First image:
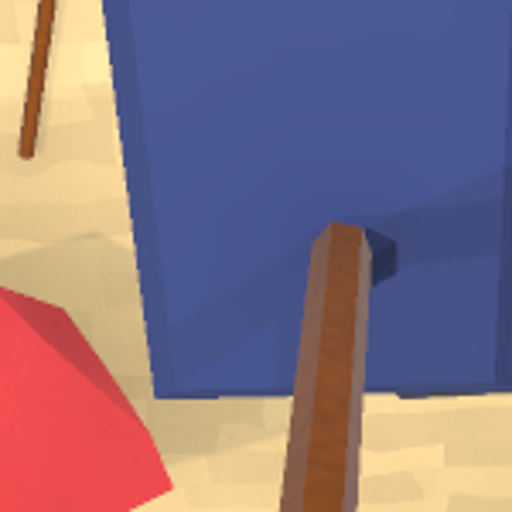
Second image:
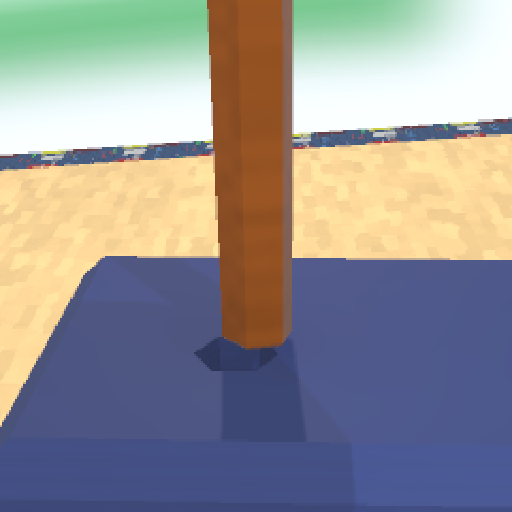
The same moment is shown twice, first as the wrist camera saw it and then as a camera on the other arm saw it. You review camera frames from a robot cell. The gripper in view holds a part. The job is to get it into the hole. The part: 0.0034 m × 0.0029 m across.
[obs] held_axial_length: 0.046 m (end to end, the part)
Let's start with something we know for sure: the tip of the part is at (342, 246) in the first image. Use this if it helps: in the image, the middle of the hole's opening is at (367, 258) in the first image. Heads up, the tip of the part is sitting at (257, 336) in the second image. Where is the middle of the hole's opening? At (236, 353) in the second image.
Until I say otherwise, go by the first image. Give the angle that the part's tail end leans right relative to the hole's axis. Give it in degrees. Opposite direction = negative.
-1
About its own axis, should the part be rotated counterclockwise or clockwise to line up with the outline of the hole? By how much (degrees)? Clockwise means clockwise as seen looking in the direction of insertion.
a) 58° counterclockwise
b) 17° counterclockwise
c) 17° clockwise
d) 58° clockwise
c
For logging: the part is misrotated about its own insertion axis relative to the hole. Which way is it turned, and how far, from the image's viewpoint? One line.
counterclockwise 17 degrees
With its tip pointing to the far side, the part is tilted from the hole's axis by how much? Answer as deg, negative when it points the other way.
0
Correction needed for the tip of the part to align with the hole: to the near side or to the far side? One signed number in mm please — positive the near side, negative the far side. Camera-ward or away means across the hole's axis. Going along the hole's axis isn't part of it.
-0.8
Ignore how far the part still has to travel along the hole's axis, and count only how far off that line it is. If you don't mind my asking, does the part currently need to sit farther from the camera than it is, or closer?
farther
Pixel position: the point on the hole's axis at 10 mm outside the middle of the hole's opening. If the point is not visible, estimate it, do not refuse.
(366, 349)
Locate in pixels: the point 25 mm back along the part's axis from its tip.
(318, 511)
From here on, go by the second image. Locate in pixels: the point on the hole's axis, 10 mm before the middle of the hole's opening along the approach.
(226, 121)
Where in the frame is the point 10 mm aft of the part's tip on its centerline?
(253, 107)
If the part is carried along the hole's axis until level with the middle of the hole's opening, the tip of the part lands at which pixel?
(257, 340)
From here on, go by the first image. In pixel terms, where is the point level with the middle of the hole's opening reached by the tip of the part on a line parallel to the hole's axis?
(342, 245)
